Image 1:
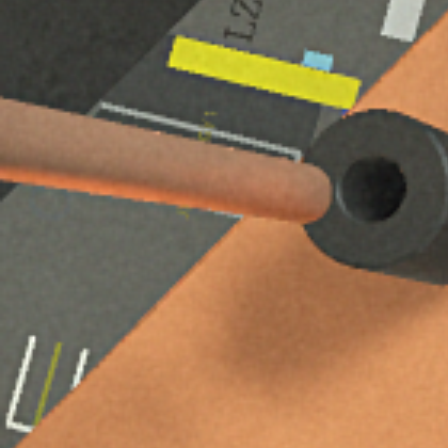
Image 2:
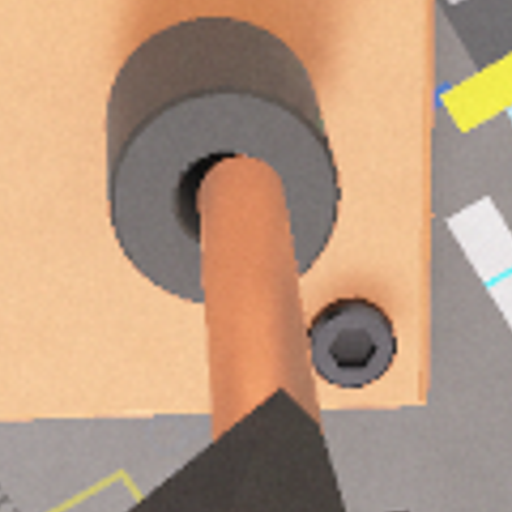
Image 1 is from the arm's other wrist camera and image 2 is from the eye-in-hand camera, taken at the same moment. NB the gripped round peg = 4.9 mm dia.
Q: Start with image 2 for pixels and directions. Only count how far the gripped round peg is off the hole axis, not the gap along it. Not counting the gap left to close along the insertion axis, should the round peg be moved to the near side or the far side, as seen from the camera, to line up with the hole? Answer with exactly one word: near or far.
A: far
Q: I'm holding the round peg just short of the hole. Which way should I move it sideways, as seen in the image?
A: Left.
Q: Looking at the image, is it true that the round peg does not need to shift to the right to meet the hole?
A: Yes
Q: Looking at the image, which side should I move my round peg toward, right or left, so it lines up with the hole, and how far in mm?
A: Left, 1.0 mm
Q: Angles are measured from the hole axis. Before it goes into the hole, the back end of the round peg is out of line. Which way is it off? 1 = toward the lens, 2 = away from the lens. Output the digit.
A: 1
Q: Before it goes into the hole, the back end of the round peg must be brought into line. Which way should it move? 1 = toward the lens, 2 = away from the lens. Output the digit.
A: 2
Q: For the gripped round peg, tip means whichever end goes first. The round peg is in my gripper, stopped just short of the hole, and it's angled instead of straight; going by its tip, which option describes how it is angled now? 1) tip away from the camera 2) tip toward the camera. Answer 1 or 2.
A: 1
